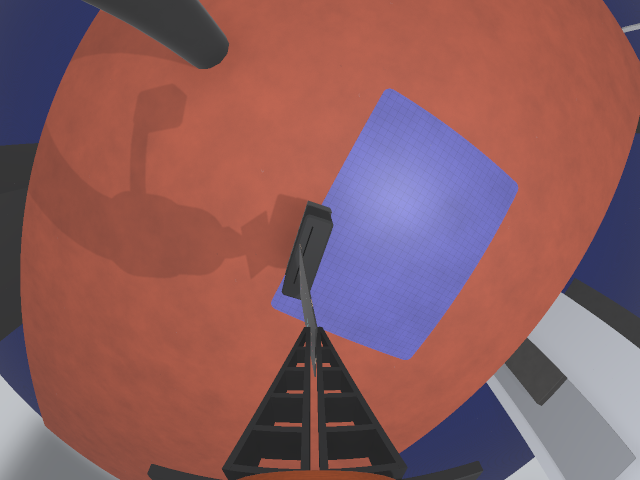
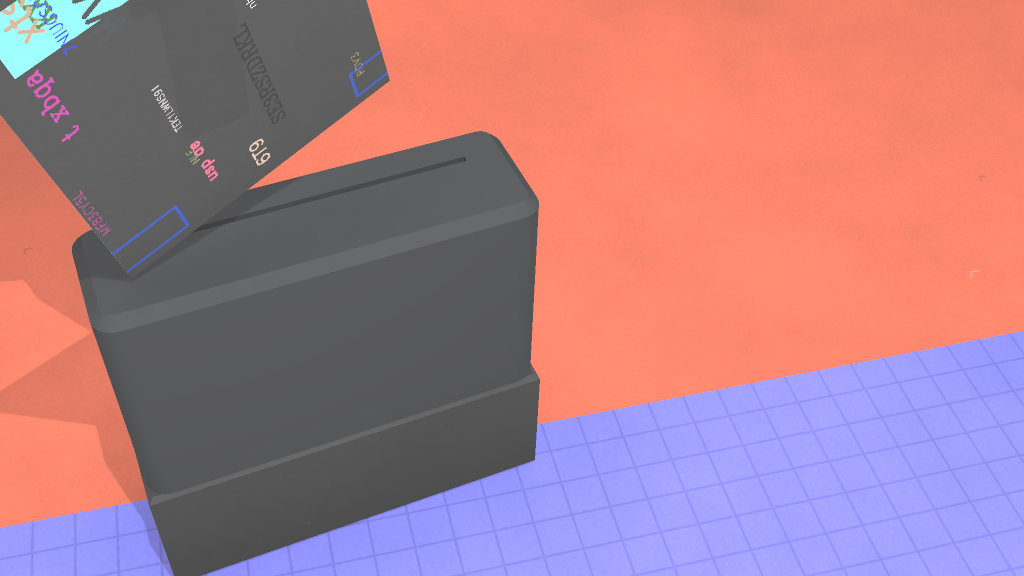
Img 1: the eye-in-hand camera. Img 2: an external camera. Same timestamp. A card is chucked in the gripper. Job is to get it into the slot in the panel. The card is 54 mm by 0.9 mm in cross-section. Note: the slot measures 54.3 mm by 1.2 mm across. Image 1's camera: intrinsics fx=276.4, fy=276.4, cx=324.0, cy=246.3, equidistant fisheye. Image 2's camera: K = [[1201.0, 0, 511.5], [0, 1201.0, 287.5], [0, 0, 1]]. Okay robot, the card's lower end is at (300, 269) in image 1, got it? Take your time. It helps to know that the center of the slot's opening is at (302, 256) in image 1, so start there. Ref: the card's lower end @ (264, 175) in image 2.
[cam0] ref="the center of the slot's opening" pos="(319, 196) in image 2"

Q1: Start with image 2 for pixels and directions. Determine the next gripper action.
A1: Tilt the card's back end 10° right and 15° farther from the camera, pivoting on its tip. Roll it 18° clockwise, as seen from its back end. Shift the card 9 mm right and 2 mm farther from the camera. Then push it straight in.
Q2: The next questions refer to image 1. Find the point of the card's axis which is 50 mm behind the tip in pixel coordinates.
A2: (307, 313)
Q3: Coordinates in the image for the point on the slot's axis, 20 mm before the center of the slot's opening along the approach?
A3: (301, 264)
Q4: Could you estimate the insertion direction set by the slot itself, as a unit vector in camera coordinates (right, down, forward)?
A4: [-0.04, -0.30, 0.95]
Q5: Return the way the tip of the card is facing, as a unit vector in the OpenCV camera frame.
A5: [-0.17, -0.54, 0.82]
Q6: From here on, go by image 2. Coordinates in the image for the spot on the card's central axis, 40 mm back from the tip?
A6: (184, 18)
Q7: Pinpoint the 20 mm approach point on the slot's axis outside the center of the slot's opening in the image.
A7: (308, 104)
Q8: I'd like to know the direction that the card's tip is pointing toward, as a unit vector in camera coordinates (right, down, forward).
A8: [0.09, 0.45, 0.89]
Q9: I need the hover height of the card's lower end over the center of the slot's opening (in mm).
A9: 9 mm
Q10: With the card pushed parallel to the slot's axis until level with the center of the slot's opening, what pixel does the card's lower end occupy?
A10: (270, 212)
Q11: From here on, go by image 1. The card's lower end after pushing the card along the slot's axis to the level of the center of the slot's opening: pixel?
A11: (300, 265)
